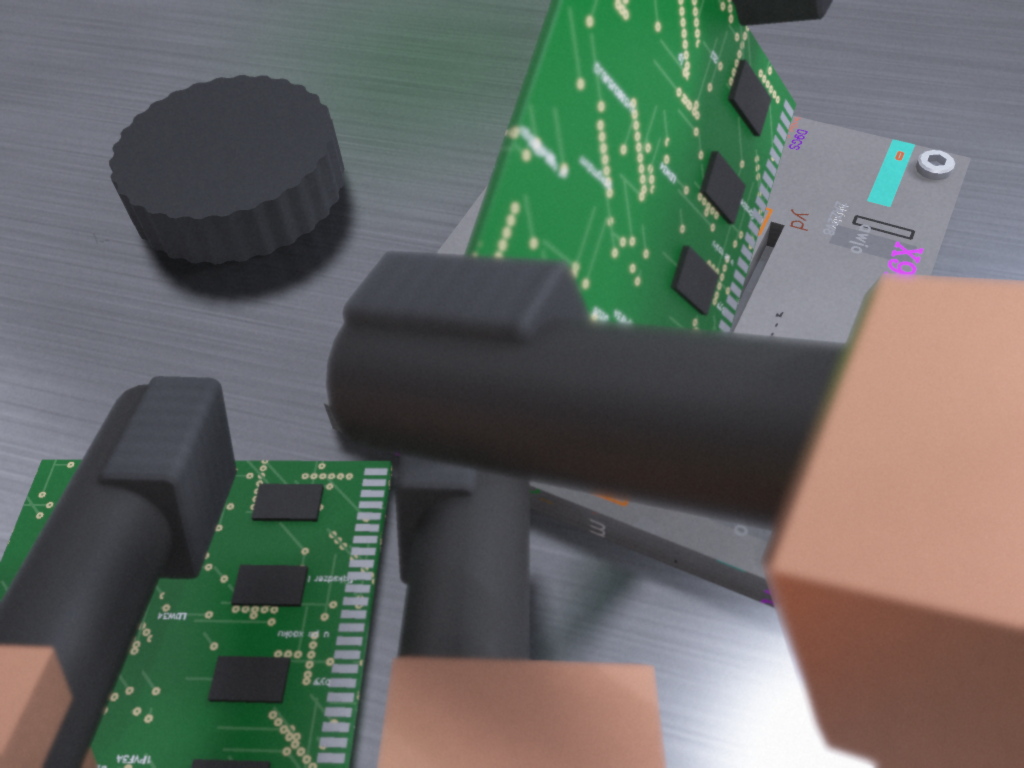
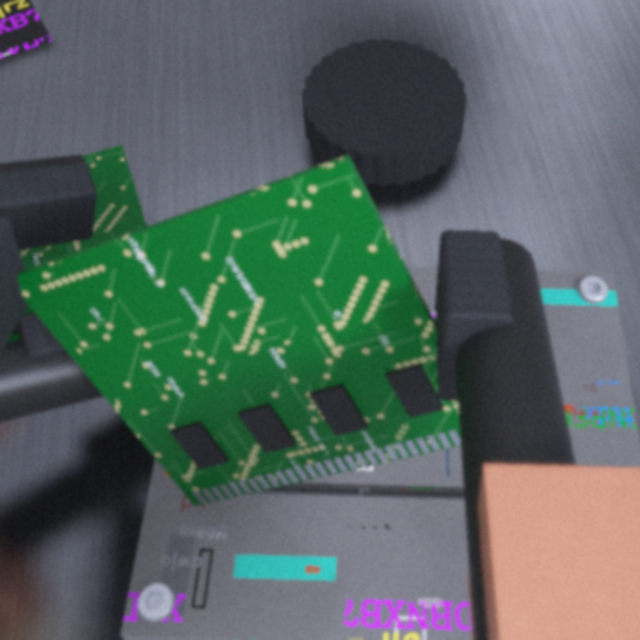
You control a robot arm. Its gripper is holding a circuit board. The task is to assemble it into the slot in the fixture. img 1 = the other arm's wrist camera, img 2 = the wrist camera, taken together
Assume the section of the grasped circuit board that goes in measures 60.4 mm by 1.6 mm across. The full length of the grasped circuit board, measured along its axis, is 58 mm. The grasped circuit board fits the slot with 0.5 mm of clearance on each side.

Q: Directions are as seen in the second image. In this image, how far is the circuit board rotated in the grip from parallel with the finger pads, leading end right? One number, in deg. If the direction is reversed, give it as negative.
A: 25
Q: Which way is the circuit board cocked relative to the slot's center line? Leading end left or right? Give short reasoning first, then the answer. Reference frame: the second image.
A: Leading end at (335, 471)
50 mm back along its center line: (194, 261)
If it were straight, that would be at (323, 339)
The difference has a component of 131.0 px left
At about 7.04 px/mm, that's 131.0 / 7.04 = 18.6 mm
Its tail end leans asin(18.6 / 50) = 22° that way, so its leading end points right
Answer: Right
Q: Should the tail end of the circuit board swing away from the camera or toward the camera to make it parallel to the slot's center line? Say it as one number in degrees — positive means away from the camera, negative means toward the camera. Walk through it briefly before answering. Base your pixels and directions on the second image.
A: Leading end at (335, 471)
50 mm back along its center line: (194, 261)
If it were straight, that would be at (323, 339)
The difference has a component of 121.0 px away from the camera
At about 5.94 px/mm, that's 121.0 / 5.94 = 20.4 mm
Its tail end leans asin(20.4 / 50) = 24° that way, so its leading end points toward the camera
Answer: -24
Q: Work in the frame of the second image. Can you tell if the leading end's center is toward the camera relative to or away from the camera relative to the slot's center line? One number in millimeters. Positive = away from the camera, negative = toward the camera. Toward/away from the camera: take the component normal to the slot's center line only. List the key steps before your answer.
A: The second image: leading end at (335, 471), slot at (338, 489)
The first image: leading end at (739, 284), slot at (719, 343)
Let g be the gap along the axis, d the offset away from the second image's camera, and s the offset to the right in the second image
s ≈ -0.2 mm
In the second image it looks 3.2 mm out along the axis: 0.32 g + 0.95 d = 3.2
In the first image it looks 9.3 mm out along the axis: 0.65 g + 0.05 d + 0.76 s = 9.3
Solving: g = 14.7 mm, d = -1.6 mm
Answer: -1.6
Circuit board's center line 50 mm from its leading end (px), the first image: (570, 109)
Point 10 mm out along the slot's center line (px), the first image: (726, 301)
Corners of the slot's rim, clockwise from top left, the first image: (770, 221), (784, 225), (656, 492), (640, 486)
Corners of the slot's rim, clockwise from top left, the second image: (184, 478), (492, 487), (493, 500), (182, 491)
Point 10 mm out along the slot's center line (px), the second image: (336, 471)
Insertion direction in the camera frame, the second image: [-0.02, 0.59, 0.81]
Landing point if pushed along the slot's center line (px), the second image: (338, 497)
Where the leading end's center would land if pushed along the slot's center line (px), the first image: (728, 346)
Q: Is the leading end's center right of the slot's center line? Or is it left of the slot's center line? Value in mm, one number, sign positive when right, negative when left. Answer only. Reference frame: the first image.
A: 1.5
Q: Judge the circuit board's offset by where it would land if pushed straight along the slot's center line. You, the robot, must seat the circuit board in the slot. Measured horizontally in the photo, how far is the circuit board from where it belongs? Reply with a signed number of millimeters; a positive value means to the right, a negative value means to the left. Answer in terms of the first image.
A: +1.5 mm
